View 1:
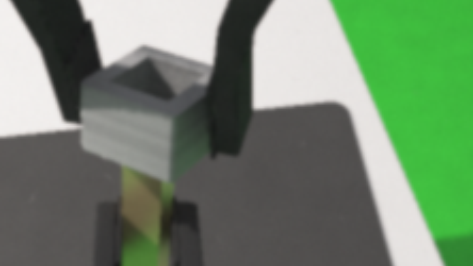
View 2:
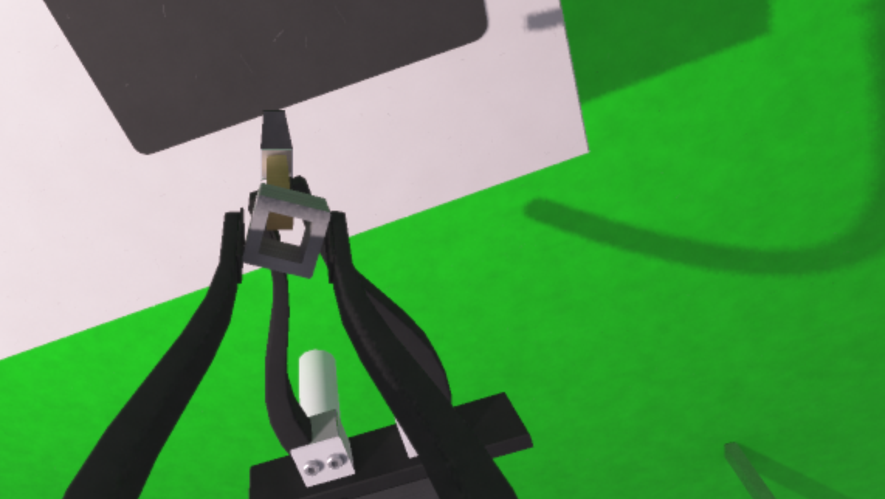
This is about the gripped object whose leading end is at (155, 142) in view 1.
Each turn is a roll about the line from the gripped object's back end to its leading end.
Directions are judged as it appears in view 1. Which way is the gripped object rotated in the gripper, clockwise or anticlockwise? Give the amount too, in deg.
15° clockwise

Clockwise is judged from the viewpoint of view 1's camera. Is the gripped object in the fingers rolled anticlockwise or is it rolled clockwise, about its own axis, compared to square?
Clockwise

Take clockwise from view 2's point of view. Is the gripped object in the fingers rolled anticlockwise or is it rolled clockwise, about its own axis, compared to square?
Clockwise

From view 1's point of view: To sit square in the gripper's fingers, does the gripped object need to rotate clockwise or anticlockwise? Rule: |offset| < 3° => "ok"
Anticlockwise
